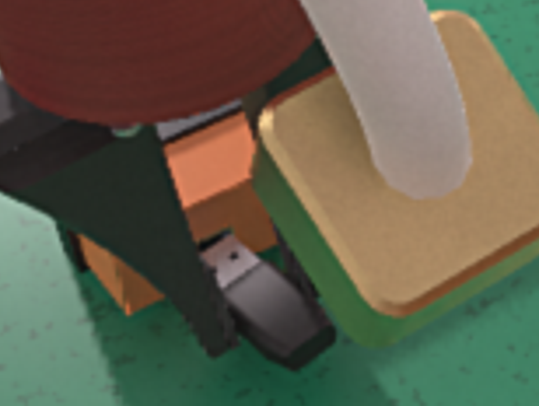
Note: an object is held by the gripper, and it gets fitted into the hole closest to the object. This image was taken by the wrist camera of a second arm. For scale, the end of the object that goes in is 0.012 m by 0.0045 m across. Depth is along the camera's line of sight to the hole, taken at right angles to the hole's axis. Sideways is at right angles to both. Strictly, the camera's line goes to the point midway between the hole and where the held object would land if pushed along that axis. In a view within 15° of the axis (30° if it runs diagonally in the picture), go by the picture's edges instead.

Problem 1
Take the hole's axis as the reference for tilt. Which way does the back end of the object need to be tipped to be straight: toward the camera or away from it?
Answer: The back end needs to be tipped toward the camera.
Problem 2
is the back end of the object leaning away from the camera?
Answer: yes
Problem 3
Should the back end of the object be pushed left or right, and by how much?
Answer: Left, 6°
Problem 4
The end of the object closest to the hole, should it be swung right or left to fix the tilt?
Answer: It should be swung right.
